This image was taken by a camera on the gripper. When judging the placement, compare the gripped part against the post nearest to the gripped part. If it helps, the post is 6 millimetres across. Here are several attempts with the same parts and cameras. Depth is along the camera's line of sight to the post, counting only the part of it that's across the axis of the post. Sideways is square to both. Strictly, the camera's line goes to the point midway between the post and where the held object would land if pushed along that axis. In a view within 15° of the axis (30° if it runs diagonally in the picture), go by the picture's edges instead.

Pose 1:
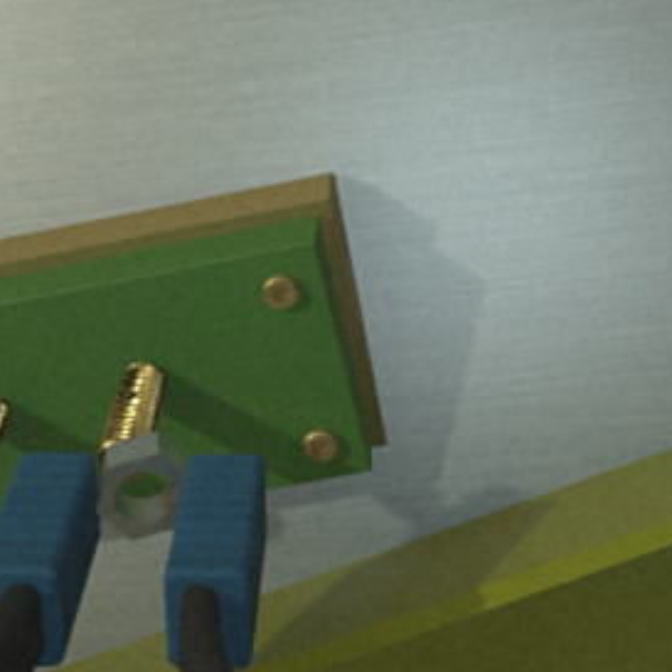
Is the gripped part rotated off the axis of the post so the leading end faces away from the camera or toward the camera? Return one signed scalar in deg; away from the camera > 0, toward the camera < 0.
4
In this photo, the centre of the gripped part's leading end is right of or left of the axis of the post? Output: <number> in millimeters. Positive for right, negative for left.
2.8
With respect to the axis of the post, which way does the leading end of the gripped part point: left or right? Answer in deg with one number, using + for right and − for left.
-10
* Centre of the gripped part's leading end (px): [143, 472]
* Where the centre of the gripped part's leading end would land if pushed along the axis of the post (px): [148, 453]

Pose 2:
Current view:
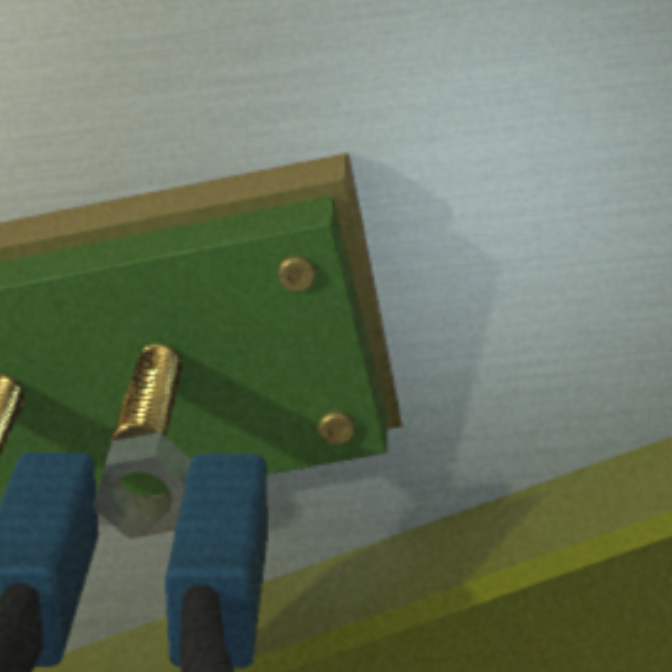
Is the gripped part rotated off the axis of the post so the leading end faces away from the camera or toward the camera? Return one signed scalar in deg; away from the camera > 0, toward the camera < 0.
0
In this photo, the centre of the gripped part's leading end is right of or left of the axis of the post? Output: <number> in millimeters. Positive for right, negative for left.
2.0
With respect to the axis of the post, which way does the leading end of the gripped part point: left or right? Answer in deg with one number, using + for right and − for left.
0
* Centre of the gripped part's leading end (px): [148, 471]
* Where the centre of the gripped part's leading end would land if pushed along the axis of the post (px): [152, 455]

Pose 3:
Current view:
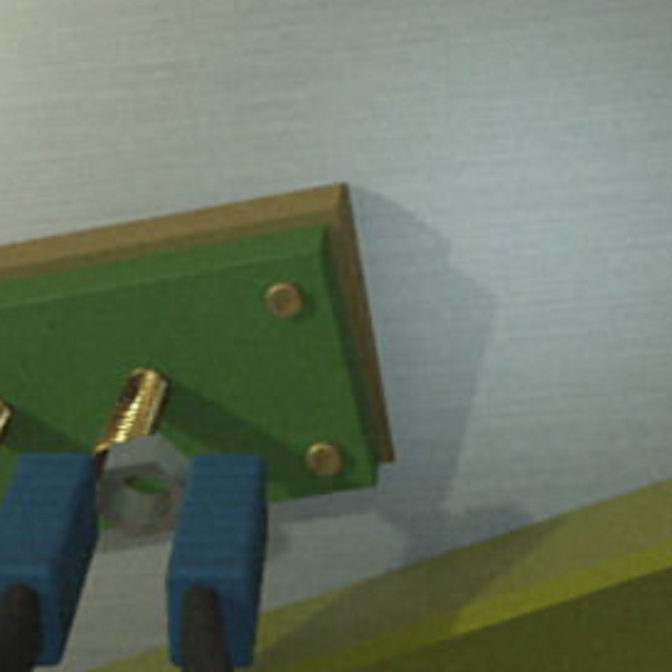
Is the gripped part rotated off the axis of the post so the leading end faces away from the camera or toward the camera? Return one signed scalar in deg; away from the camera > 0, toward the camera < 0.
-6
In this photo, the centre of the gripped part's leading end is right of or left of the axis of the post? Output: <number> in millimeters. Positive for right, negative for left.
3.6
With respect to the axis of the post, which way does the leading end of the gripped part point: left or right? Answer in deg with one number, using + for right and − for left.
-5
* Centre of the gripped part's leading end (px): [148, 470]
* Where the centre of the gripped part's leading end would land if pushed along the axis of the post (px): [151, 462]

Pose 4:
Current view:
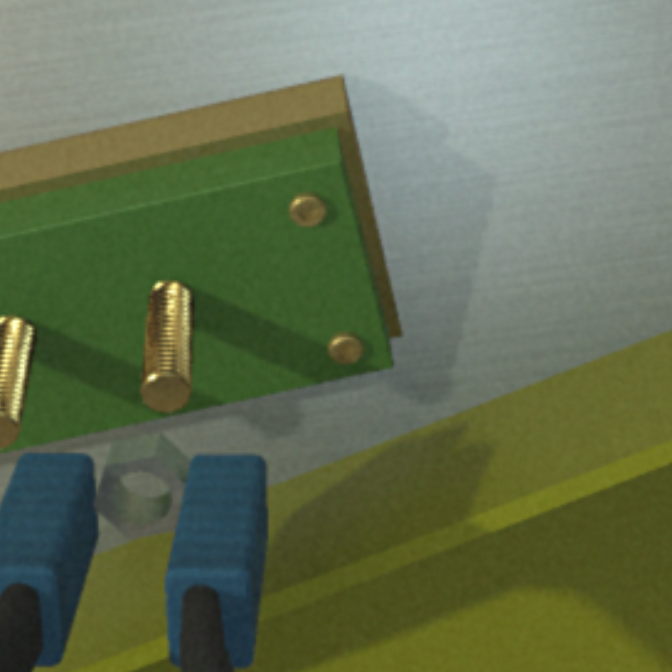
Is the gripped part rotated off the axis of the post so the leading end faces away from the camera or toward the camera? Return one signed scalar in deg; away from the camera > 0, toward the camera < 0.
8
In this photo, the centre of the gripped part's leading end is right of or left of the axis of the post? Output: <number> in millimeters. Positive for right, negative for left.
-1.4
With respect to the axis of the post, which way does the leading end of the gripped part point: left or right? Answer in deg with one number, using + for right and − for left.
6
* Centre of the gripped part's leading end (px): [148, 471]
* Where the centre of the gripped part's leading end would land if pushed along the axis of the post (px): [152, 417]
